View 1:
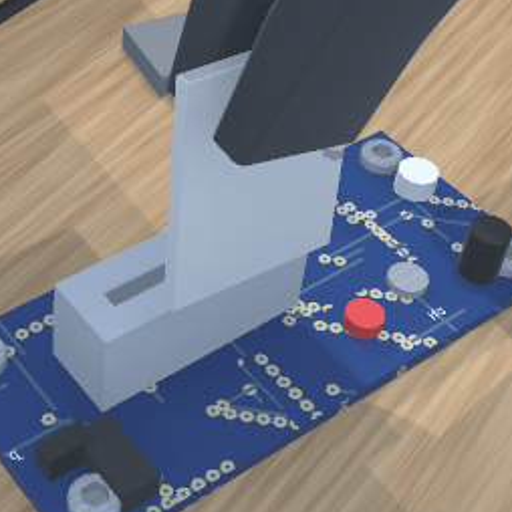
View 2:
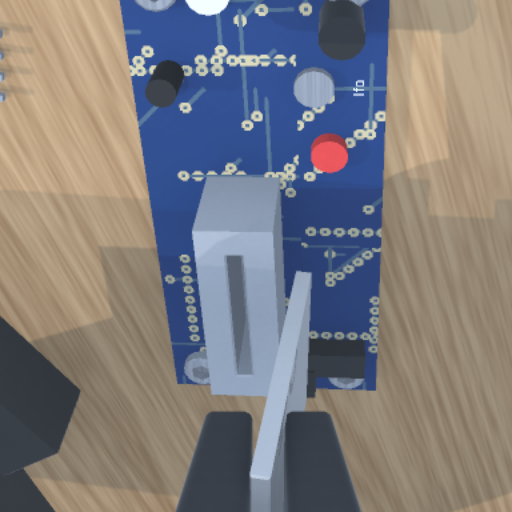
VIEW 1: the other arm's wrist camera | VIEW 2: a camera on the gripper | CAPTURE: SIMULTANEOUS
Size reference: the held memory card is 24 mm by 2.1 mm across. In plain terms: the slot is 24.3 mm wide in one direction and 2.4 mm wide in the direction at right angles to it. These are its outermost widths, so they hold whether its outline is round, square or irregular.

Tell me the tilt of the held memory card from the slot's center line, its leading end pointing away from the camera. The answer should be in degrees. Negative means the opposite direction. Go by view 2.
2

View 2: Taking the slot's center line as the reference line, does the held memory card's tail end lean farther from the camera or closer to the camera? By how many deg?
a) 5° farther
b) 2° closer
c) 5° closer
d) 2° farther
b

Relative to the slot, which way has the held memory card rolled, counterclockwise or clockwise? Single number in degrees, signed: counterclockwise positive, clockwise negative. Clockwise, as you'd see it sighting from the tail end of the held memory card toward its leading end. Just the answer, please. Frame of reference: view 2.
-3

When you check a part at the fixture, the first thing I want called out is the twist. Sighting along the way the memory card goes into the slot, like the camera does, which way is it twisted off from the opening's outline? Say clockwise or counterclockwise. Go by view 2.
clockwise

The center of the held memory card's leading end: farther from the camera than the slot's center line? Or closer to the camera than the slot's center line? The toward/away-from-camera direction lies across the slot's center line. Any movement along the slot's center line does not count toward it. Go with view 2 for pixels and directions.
Closer

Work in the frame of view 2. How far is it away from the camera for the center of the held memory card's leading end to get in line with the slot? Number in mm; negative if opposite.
3

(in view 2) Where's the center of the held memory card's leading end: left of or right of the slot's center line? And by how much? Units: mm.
9 mm right

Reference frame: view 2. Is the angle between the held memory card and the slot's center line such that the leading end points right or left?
Right

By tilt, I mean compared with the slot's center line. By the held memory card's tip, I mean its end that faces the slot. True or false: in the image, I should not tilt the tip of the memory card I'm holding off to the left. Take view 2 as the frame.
False

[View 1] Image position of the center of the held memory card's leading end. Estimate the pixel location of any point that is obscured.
(248, 272)

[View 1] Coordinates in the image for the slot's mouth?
(186, 259)

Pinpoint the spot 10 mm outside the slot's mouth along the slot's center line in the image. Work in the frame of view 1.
(192, 203)

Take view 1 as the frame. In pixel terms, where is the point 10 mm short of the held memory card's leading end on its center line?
(255, 208)

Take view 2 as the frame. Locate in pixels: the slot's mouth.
(239, 319)

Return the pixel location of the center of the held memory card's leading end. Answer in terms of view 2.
(301, 337)

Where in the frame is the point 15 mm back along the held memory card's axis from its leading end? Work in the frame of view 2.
(285, 422)

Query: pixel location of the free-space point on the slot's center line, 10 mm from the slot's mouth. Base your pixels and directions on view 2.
(231, 371)

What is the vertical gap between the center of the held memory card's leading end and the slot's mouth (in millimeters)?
5

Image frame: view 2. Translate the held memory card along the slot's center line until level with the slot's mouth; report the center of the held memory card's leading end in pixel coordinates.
(303, 312)

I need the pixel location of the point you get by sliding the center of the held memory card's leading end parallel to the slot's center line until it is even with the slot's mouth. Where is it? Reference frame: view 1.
(244, 300)
